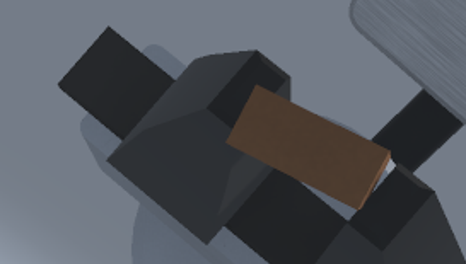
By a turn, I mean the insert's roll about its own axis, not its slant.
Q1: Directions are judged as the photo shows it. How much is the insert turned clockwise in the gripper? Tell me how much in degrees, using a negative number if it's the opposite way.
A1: -12
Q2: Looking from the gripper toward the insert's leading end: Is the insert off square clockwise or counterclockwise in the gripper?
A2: Clockwise
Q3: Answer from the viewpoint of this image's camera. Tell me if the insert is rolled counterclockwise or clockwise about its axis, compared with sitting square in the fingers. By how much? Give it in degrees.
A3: Counterclockwise, 12 degrees
